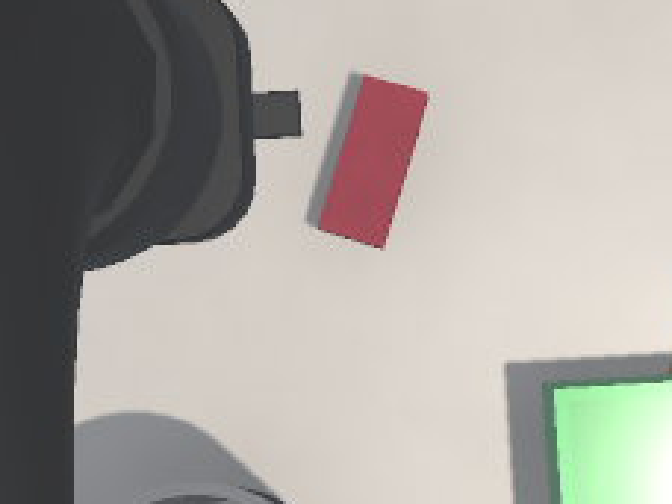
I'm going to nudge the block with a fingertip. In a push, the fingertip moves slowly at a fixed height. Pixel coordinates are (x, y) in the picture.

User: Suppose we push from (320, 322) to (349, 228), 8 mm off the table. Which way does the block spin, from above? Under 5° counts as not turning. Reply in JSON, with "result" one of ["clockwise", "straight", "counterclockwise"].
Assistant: {"result": "straight"}
